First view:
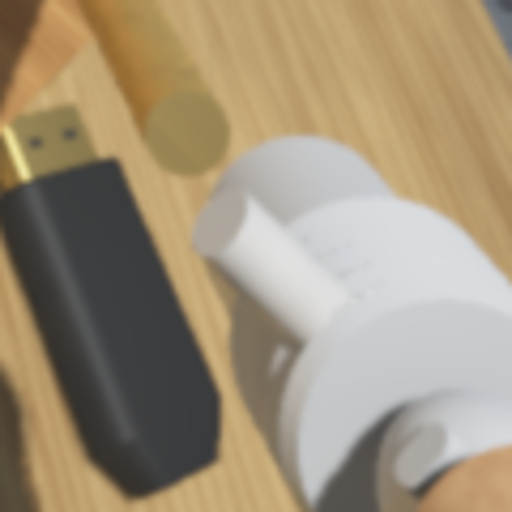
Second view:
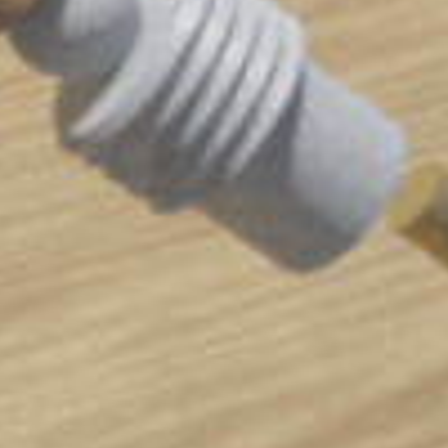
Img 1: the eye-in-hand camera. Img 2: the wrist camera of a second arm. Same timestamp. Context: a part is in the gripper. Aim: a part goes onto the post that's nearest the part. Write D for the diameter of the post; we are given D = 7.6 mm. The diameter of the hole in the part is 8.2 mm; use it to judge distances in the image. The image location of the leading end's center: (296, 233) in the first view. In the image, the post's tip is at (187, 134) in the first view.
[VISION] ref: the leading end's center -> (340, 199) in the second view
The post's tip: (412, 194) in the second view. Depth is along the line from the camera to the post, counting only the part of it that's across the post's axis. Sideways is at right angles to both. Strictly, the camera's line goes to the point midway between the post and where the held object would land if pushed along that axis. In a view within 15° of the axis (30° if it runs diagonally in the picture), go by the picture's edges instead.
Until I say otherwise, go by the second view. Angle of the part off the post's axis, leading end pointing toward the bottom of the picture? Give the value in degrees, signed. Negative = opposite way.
0
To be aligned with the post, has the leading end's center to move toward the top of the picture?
yes
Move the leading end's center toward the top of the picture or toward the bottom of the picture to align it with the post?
up
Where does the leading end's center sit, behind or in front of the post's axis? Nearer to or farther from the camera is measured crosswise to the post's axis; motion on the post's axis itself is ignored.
in front
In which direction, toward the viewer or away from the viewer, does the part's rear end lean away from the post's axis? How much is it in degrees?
3° toward
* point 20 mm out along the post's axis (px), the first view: (255, 261)
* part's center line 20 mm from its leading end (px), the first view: (404, 389)
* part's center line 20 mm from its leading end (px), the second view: (168, 77)
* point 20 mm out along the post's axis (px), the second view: (248, 75)
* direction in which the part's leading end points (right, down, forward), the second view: [0.81, 0.53, 0.25]
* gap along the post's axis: 8 mm
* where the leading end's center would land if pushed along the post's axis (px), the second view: (411, 249)
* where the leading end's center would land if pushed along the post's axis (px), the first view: (265, 181)
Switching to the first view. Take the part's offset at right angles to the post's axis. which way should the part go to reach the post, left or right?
left
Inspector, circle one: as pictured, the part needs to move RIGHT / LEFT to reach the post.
Left
